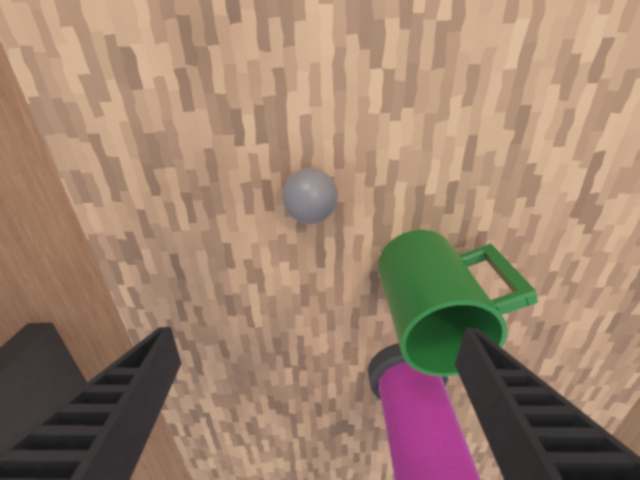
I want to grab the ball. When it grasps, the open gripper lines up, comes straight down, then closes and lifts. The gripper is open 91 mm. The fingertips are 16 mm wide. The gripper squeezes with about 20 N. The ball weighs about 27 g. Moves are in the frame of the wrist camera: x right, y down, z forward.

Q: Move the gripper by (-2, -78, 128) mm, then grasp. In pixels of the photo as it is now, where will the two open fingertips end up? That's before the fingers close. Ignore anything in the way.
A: (253, 179) and (379, 180)

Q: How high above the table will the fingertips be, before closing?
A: 37 mm

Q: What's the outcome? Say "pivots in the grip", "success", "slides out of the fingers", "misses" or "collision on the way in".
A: slides out of the fingers

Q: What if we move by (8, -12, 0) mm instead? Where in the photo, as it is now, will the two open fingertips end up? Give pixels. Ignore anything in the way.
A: (200, 307) and (483, 308)

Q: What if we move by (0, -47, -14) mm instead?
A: (153, 191) and (482, 193)
